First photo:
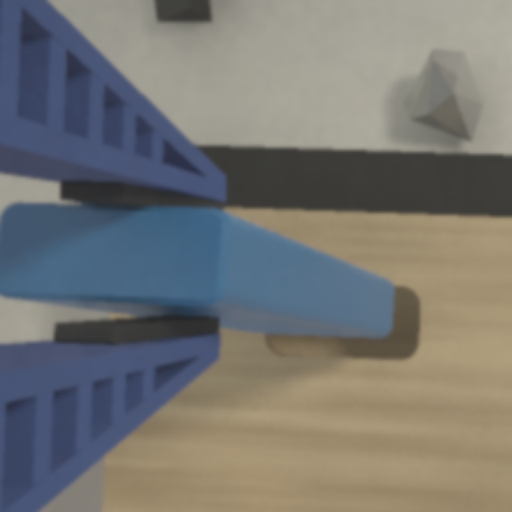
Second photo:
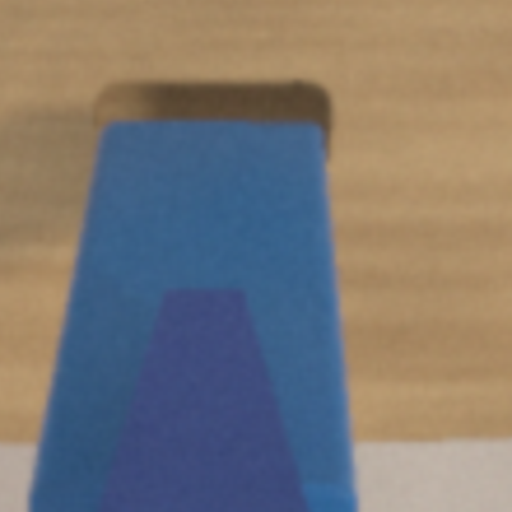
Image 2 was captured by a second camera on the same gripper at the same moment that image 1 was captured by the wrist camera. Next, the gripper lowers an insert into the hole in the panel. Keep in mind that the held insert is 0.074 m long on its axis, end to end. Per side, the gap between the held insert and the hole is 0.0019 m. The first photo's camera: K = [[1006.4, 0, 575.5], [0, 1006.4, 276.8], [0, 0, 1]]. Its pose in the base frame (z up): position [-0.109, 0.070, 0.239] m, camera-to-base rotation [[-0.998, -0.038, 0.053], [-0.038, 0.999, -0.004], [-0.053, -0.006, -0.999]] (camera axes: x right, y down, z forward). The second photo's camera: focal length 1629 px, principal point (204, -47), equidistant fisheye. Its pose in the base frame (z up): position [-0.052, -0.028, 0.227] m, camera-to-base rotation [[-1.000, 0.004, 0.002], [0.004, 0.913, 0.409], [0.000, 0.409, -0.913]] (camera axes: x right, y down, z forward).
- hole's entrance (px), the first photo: (342, 321)
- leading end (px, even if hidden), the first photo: (321, 305)
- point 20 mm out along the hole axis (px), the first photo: (310, 325)
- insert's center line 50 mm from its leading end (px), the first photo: (201, 276)
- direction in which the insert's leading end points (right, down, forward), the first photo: [0.07, 0.11, 0.99]
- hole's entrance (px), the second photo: (213, 130)
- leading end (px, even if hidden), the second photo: (211, 160)
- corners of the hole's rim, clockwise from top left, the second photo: (92, 80), (333, 80), (329, 177), (96, 178)
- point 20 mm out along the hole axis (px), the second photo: (213, 214)
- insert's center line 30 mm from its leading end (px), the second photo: (205, 281)
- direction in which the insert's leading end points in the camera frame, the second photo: [0.03, -0.31, 0.95]
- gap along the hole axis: 12.9 mm
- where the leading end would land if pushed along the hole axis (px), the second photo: (211, 108)
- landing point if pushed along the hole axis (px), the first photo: (341, 304)
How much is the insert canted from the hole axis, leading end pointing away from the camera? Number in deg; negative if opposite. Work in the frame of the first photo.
-1
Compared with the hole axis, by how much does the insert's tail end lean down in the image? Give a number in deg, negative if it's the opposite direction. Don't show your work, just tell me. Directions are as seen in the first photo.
-6
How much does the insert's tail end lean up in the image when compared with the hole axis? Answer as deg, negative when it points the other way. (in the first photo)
+6
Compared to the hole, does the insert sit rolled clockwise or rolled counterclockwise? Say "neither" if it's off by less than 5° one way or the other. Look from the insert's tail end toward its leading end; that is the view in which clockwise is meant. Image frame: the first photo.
neither
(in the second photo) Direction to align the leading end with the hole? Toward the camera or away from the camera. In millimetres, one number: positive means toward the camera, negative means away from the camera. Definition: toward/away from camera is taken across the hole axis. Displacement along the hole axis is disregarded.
-3.3
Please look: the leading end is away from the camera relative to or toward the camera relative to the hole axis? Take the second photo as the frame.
toward
